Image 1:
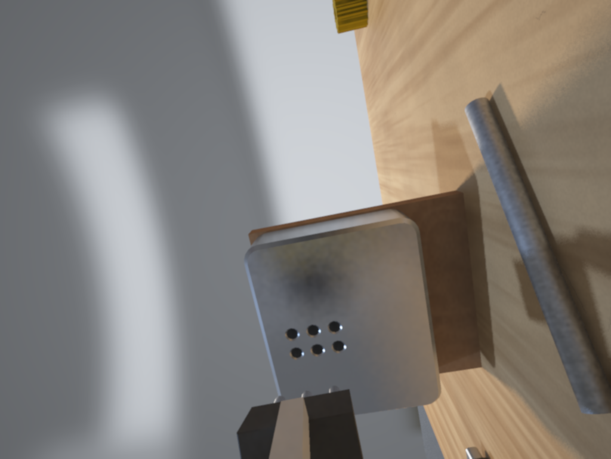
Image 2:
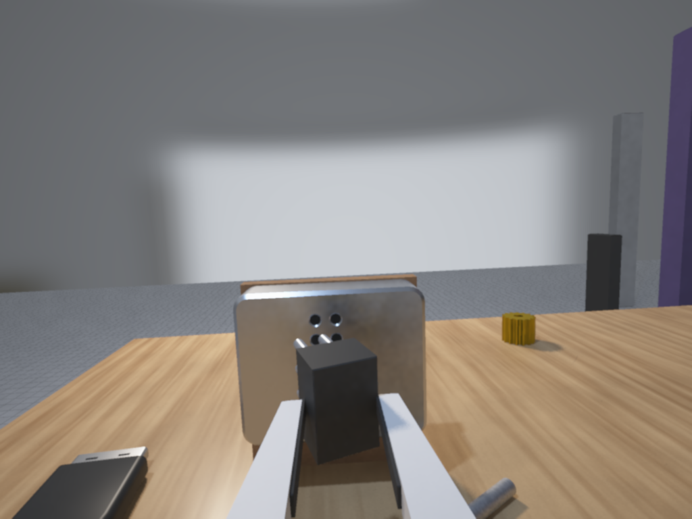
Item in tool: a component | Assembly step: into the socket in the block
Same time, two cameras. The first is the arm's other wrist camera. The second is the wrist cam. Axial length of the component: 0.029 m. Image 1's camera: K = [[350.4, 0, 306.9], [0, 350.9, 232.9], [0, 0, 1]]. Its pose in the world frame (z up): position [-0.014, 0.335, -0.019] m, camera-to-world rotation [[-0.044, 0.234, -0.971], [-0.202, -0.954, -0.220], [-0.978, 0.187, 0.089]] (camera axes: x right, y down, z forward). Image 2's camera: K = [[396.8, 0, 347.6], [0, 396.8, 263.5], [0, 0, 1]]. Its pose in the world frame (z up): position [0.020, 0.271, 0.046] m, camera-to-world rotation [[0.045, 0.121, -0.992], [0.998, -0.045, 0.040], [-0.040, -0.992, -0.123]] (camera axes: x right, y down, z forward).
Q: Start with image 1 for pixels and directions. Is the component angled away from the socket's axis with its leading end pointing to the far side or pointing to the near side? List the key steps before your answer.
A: If it were straight, the component would be seen about 40° from end-on
It's seen about 21° from end-on
Its tail end leans 40 - 21 = 19° to the near side, so its leading end points to the far side
Answer: far side
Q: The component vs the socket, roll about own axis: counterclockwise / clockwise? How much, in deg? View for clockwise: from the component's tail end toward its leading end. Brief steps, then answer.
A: Across its leading end, its midline runs from [279, 416] to [341, 405]
Matched to the socket, that would run from [279, 415] to [341, 405]
So it's rolled about 1° counterclockwise
Answer: counterclockwise, 1 deg
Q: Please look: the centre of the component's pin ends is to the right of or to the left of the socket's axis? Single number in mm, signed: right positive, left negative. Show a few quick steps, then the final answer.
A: Leading end at [310, 410], socket at [315, 340]
Gap along the axis ≈ 30.7 mm
Pushed straight in, it lands at [313, 351]
Its miss has a component of 1.8 px left
Scale that way ≈ 2.69 px/mm
Offset = 1.8 / 2.69 = 0.7 mm
Answer: -0.7
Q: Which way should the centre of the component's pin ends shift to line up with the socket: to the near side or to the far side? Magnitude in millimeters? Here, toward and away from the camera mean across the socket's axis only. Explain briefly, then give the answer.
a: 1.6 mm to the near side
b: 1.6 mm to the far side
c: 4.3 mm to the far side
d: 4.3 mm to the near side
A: Image 1: leading end at [310, 410], socket at [315, 340]
Image 2: leading end at [312, 365], socket at [326, 339]
Let g be the gap along the axis, d the offset away from image 1's camera, and s the offset to the right in image 1
s ≈ -0.7 mm
In image 1 it looks 19.3 mm out along the axis: 0.51 g + 0.86 d = 19.3
In image 2 it looks -4.1 mm across the axis (right is positive): -0.99 d - 0.16 s = -4.1
Solving: g = 30.7 mm, d = 4.3 mm
Answer: d
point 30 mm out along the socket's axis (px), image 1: [313, 396]
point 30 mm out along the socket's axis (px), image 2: [325, 369]
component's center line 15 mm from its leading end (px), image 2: [328, 385]
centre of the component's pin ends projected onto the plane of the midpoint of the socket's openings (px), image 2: [315, 336]
